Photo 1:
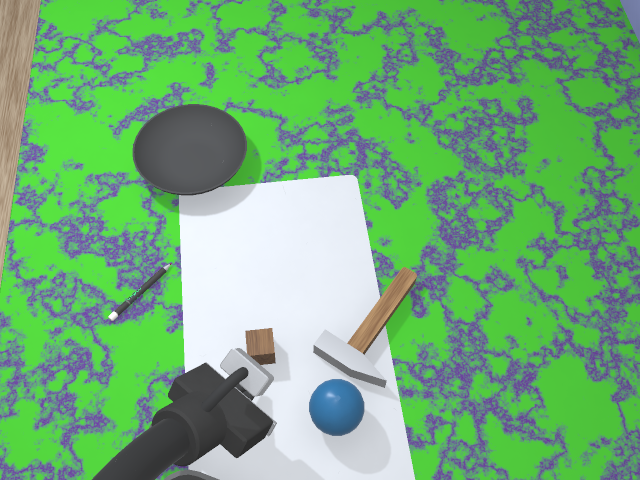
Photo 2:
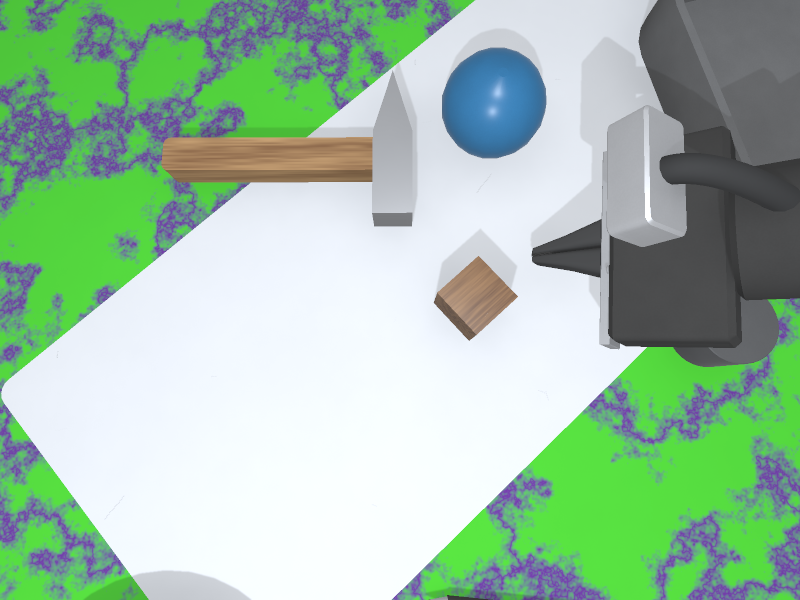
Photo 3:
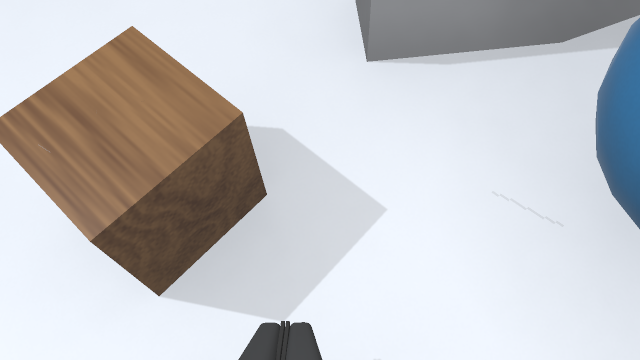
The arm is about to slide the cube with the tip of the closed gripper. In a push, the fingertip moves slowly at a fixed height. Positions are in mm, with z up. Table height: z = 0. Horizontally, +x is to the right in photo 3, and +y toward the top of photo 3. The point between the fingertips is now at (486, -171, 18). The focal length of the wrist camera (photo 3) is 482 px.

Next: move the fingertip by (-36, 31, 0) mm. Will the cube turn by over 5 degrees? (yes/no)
yes

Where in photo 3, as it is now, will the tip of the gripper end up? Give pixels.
(134, 204)

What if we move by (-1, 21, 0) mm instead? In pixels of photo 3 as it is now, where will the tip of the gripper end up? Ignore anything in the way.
(286, 241)
